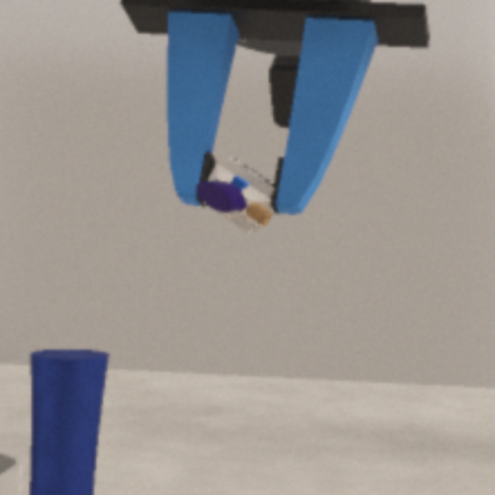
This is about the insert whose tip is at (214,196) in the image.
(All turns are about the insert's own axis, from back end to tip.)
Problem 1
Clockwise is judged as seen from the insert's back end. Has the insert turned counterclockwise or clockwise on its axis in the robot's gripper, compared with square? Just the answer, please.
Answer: Counterclockwise
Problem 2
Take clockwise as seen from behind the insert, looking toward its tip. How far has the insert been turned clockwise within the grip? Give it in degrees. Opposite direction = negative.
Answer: -27
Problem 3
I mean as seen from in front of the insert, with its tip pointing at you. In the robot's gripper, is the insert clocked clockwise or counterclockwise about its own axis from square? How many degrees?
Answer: Clockwise, 27°
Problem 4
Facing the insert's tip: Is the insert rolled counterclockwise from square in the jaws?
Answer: No
